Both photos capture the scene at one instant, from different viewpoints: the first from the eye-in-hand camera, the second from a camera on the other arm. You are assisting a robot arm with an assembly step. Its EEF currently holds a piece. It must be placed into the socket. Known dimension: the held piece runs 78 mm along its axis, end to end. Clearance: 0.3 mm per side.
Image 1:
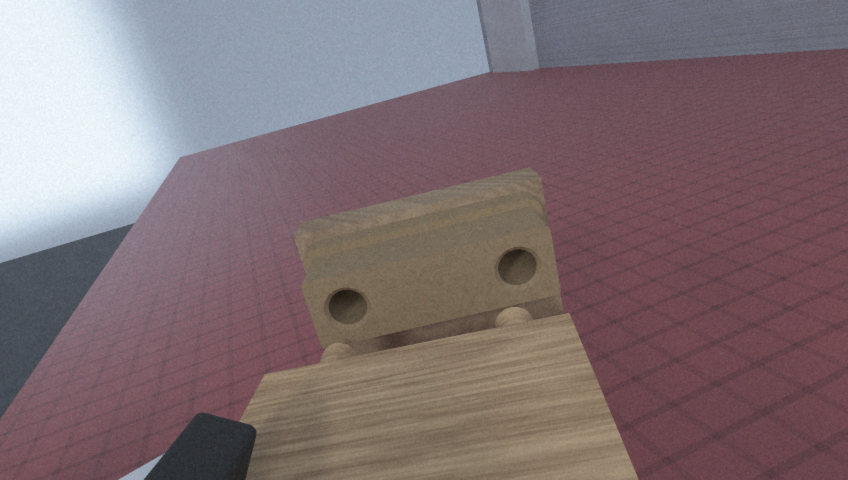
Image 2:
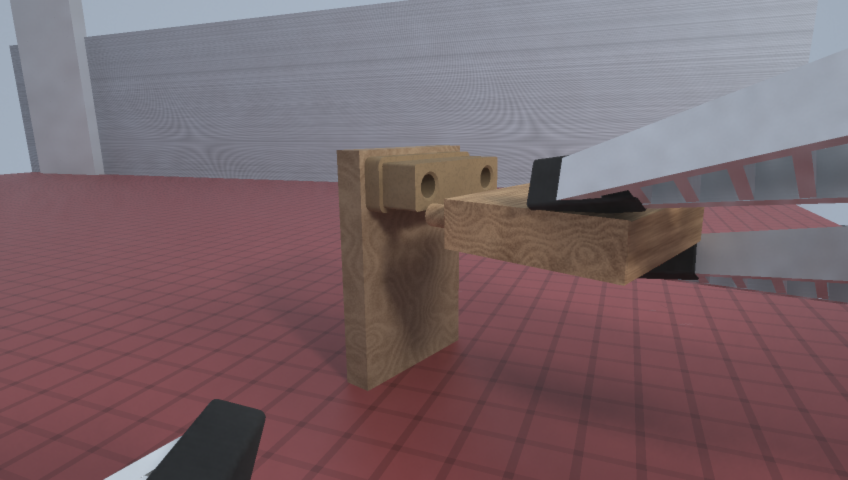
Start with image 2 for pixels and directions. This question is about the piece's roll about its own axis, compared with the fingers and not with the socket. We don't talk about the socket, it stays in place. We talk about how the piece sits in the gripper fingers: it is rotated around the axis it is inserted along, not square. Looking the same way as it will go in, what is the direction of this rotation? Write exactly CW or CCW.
CCW
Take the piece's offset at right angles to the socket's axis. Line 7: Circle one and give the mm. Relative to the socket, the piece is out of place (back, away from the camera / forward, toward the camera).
Forward, toward the camera, 2.6 mm
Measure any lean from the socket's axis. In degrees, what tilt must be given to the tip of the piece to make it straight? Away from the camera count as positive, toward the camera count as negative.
-5°
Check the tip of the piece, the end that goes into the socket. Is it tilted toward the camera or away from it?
Away from it
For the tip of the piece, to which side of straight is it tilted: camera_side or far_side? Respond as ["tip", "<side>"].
["tip", "far_side"]
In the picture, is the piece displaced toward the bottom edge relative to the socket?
Yes
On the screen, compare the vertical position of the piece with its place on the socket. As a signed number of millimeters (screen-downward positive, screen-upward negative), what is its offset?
+10.1 mm
